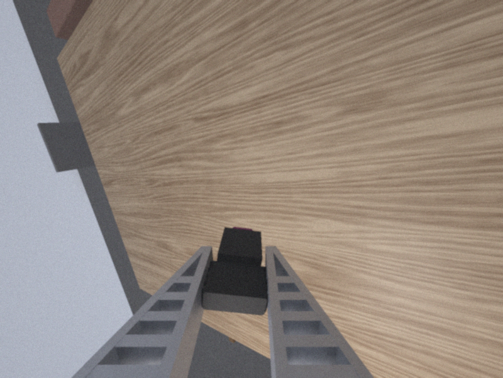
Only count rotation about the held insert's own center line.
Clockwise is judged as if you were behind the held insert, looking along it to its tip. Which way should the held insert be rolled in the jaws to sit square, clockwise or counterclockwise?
Counterclockwise
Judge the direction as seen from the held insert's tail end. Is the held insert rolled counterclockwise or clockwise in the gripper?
Clockwise
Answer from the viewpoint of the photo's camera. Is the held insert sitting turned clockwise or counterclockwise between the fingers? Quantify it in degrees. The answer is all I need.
8 deg clockwise
